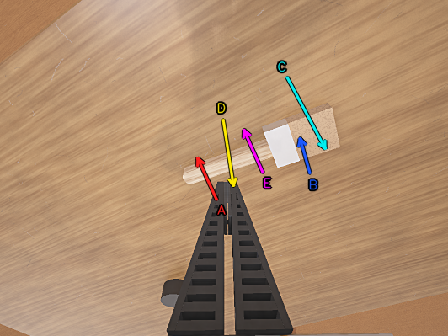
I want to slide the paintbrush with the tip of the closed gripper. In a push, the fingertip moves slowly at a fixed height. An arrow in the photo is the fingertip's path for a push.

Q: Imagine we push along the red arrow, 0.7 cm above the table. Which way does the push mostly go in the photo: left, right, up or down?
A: up

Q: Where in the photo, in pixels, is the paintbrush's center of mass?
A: (271, 147)

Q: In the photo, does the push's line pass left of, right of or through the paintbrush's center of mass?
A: Left of it

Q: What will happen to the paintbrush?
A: It slides, and turns clockwise by about 20° (seen from above).
